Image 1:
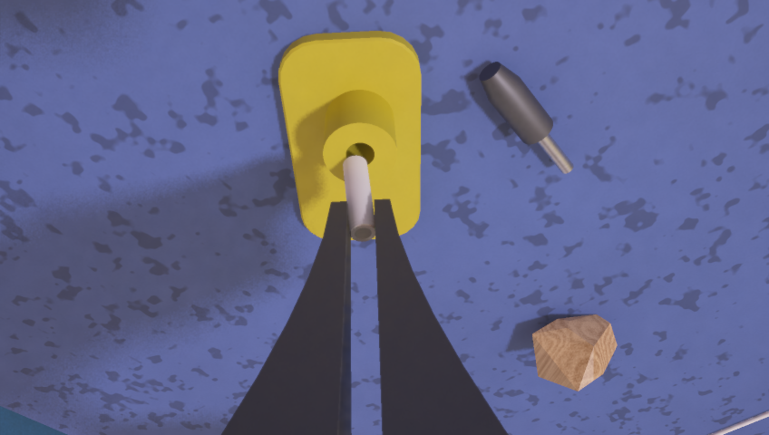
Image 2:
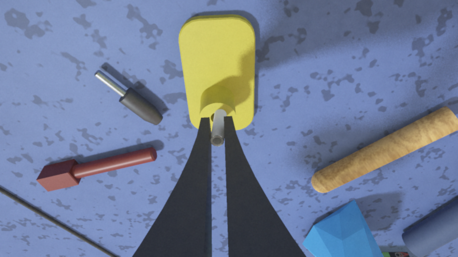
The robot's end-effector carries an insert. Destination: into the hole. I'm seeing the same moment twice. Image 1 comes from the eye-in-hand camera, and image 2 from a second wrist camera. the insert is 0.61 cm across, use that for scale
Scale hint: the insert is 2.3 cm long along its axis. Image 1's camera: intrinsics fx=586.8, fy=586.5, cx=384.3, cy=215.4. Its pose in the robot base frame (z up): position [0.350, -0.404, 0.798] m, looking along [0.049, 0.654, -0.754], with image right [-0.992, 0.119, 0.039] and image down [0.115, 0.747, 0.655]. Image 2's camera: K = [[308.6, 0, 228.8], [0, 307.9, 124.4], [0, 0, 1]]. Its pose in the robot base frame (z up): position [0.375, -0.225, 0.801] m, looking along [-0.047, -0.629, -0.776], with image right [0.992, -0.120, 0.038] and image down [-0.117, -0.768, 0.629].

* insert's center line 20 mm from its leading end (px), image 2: (217, 137)
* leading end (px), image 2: (220, 114)
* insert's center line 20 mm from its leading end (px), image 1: (362, 223)
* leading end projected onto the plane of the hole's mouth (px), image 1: (355, 163)

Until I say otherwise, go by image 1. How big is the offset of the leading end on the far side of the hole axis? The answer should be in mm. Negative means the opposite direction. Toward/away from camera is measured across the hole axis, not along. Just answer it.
3
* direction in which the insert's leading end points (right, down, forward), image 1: [-0.12, -0.73, 0.67]
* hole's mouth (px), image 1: (360, 154)

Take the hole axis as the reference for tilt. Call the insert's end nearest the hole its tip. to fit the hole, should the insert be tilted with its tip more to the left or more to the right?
right

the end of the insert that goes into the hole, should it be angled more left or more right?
right
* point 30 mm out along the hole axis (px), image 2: (218, 160)

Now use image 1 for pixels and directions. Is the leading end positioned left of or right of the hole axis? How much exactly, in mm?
left, 1 mm

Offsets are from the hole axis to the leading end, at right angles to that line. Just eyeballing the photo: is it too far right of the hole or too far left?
It's too far left.
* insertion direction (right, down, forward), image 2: [-0.04, -0.63, 0.78]
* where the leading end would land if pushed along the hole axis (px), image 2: (220, 113)
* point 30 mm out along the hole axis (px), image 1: (361, 236)
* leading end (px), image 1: (355, 164)

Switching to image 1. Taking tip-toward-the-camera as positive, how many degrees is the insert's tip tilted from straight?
6 degrees

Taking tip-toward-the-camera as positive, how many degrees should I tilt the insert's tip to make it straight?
-6 degrees
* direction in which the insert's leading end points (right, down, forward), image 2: [0.04, -0.54, 0.84]
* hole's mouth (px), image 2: (217, 117)

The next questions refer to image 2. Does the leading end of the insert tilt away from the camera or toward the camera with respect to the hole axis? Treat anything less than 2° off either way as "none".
away

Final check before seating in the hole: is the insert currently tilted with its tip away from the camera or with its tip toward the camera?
It is tilted with its tip 7° away from the camera.
